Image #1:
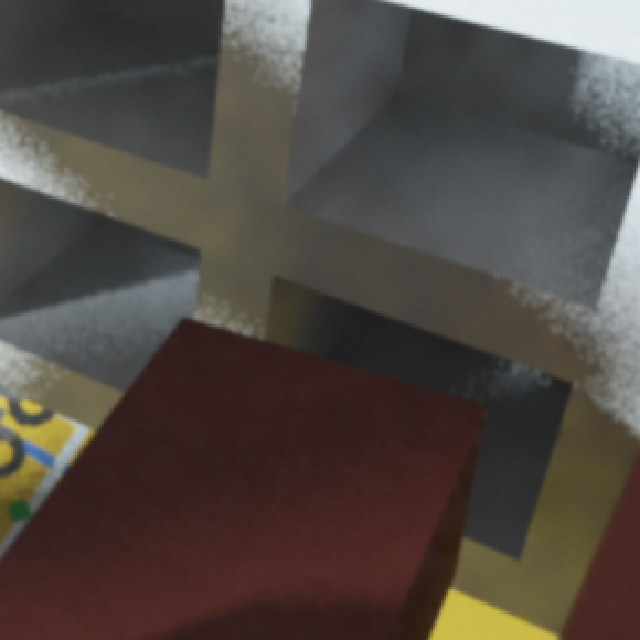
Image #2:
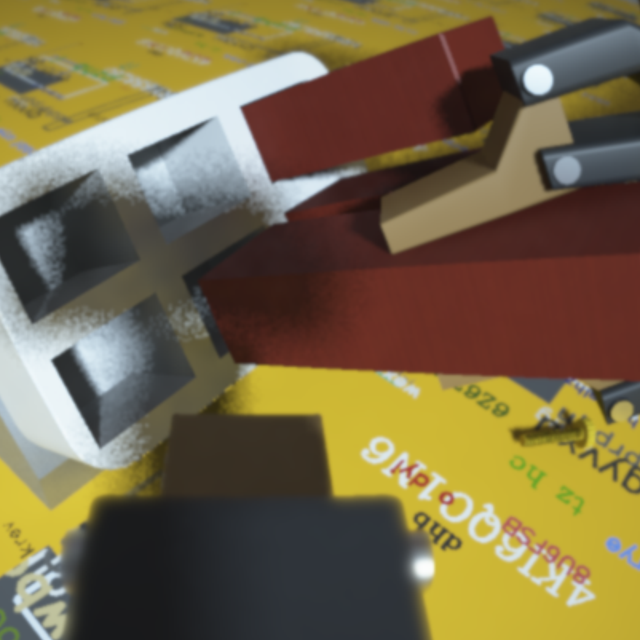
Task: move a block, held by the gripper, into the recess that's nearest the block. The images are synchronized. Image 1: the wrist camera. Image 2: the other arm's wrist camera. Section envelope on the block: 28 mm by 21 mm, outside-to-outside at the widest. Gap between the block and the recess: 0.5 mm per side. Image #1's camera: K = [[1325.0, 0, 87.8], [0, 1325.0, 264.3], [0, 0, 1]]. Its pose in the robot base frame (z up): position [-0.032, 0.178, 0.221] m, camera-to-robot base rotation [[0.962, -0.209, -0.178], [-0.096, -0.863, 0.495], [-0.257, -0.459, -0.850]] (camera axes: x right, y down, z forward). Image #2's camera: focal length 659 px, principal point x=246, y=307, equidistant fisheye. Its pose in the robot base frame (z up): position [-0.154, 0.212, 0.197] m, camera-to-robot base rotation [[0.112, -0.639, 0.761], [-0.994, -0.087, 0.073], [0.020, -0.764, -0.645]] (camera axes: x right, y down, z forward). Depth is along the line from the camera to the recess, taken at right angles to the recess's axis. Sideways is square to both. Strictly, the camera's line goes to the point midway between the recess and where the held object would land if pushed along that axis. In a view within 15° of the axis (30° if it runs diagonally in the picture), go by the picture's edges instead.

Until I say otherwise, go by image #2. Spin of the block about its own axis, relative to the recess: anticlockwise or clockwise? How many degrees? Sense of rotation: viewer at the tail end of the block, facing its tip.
anticlockwise, 2.3 degrees

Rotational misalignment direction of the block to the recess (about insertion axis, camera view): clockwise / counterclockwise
counterclockwise

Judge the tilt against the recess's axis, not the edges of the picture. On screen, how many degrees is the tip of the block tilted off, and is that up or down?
1.7°, up

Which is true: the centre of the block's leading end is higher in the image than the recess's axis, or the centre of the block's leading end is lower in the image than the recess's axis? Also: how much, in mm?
lower, 0.6 mm

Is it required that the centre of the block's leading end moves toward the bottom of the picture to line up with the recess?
no

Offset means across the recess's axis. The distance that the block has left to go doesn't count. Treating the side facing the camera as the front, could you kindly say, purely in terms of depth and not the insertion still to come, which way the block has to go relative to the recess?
Toward the back

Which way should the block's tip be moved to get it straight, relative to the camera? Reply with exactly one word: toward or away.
away

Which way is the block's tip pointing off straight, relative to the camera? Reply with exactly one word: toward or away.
toward
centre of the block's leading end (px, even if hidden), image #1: x=322, y=441
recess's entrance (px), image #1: x=396, y=417
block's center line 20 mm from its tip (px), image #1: x=237, y=593
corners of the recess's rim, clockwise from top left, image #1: x=273, y=275, x=573, y=383, x=519, y=561, x=250, y=446
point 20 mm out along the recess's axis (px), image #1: x=310, y=543
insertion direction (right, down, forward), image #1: [0.54, -0.45, 0.71]
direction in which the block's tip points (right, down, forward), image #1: [0.47, -0.53, 0.70]
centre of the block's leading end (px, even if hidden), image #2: x=252, y=291
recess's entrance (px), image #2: x=242, y=289
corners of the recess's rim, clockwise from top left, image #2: x=181, y=275, x=263, y=224, x=295, y=301, x=219, y=359
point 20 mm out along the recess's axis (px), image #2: x=300, y=284
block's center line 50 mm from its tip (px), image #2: x=451, y=282
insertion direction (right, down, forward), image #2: [-0.65, 0.04, 0.76]
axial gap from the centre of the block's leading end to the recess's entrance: 8.6 mm
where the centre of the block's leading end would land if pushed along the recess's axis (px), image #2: x=229, y=293
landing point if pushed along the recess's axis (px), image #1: x=358, y=393

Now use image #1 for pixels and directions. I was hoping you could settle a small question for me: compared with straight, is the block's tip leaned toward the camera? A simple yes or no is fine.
Yes

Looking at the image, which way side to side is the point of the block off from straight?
Left
